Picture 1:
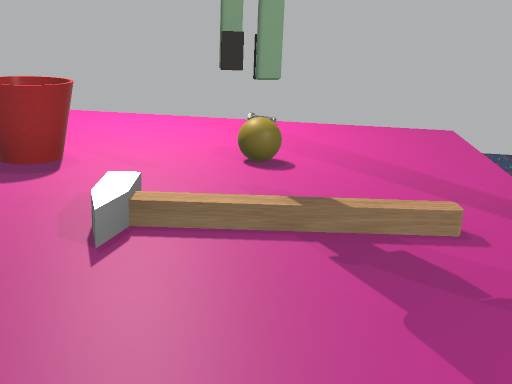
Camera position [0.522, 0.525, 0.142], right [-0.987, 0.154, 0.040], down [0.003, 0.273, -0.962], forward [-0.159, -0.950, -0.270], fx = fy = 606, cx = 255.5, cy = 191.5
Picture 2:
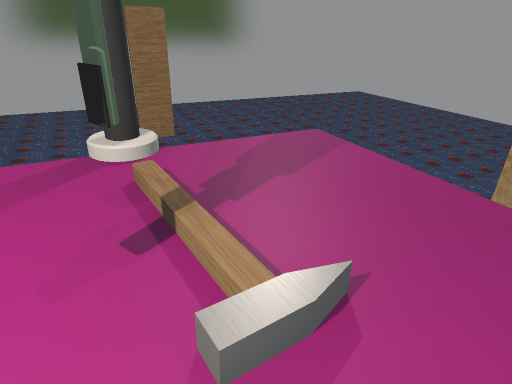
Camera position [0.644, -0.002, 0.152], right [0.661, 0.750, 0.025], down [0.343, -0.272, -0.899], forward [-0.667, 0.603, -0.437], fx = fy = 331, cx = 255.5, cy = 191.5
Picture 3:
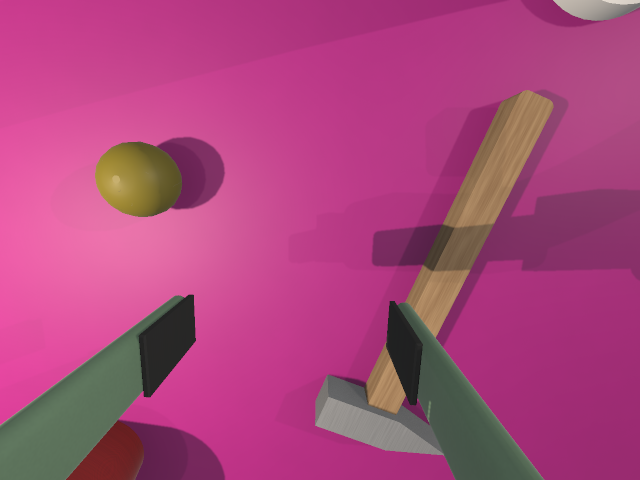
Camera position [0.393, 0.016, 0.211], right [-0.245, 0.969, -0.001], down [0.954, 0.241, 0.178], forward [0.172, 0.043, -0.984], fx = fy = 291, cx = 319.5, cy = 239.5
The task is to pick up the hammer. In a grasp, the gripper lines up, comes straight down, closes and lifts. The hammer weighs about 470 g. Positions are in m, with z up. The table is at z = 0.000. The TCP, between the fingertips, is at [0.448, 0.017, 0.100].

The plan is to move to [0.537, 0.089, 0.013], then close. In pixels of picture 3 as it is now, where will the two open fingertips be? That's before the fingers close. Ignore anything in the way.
[315, 394] and [417, 397]

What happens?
It's held firmly, and lifts cleanly.

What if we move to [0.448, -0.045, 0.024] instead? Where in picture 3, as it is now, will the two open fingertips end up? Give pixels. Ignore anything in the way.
[151, 245] and [271, 249]

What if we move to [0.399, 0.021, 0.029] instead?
[262, 198] and [389, 202]

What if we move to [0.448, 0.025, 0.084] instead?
[225, 306] and [395, 311]

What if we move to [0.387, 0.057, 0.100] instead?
[325, 197] and [532, 204]

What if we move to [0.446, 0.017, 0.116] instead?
[177, 332] and [399, 339]

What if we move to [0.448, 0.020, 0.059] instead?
[231, 286] and [374, 290]

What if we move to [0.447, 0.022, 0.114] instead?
[192, 335] and [409, 342]

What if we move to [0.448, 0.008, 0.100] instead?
[172, 312] and [365, 318]
